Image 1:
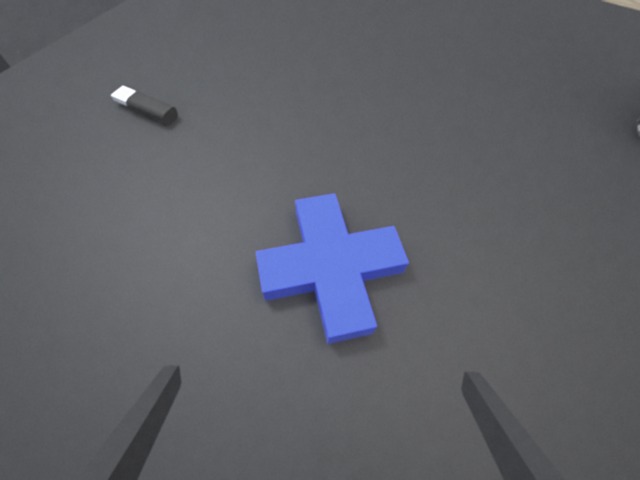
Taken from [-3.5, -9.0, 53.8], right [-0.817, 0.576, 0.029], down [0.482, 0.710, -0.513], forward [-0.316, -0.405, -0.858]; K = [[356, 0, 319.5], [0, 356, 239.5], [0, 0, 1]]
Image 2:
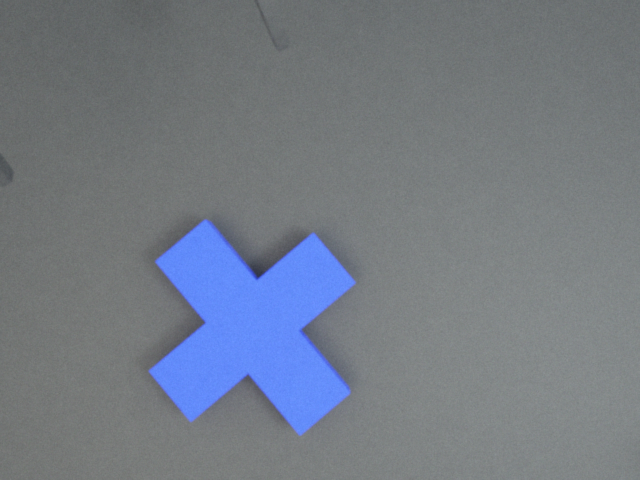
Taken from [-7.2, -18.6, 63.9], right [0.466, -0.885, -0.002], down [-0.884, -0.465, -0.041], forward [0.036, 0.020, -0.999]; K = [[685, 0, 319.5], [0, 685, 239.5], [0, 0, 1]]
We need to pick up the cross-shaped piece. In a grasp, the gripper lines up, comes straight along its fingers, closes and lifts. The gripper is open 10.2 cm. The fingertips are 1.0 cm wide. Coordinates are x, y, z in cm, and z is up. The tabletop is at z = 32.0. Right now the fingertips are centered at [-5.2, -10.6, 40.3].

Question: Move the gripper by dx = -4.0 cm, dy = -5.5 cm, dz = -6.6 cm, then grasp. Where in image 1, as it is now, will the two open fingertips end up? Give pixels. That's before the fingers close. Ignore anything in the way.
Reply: [237, 278] and [402, 283]

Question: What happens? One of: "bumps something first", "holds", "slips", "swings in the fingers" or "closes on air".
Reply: slips
